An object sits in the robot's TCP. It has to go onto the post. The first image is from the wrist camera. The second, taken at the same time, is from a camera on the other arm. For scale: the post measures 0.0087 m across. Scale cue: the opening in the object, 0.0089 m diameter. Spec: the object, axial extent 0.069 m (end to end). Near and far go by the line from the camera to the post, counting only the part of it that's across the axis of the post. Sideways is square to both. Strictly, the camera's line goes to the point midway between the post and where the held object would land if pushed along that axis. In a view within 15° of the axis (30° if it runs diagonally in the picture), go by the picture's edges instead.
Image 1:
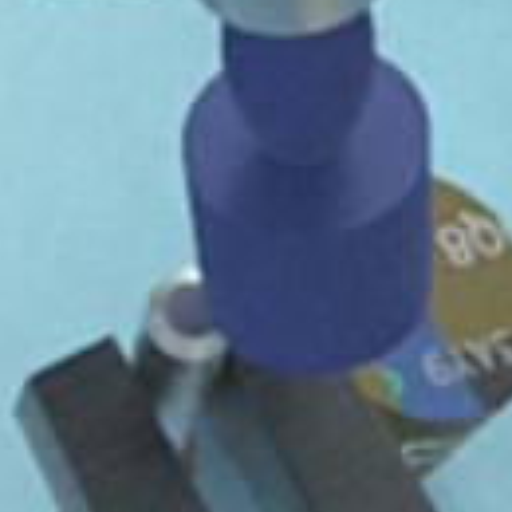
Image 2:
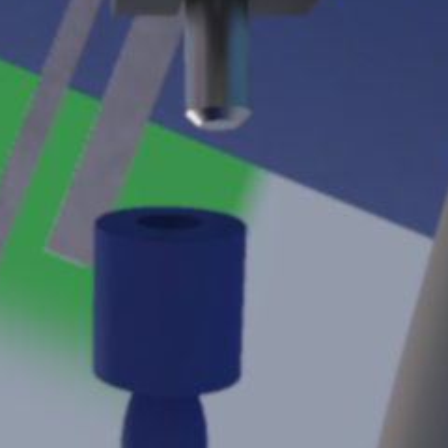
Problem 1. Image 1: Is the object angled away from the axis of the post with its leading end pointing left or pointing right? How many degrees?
right, 17 deg
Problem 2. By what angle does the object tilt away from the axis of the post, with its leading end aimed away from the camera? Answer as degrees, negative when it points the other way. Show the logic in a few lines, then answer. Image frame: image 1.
Leading end at (316, 280)
30 mm back along its center line: (298, 59)
If it were straight, that would be at (374, 172)
The difference has a component of 83.9 px farther from the camera
At about 12.55 px/mm, that's 83.9 / 12.55 = 6.7 mm
Its back end leans asin(6.7 / 30) = 13° that way, so its leading end points closer to the camera
Answer: -13
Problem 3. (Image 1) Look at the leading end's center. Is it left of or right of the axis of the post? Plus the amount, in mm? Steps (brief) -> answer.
Leading end at (316, 280), post at (193, 309)
Gap along the axis ≈ 14.0 mm
Pushed straight on, it lands at (293, 321)
Its miss has a component of 95.8 px right
Scale that way ≈ 11.06 px/mm
Offset = 95.8 / 11.06 = 8.7 mm
Answer: right, 8.7 mm
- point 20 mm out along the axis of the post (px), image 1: (217, 248)
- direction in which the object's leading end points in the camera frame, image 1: [0.20, 0.53, 0.83]
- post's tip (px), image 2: (218, 125)
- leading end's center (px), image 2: (170, 221)
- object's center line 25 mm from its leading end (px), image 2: (165, 403)
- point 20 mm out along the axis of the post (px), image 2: (222, 272)
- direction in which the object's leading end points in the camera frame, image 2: [0.00, -0.98, -0.21]
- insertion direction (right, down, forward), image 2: [0.00, -0.99, 0.16]
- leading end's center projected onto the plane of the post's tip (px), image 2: (168, 116)
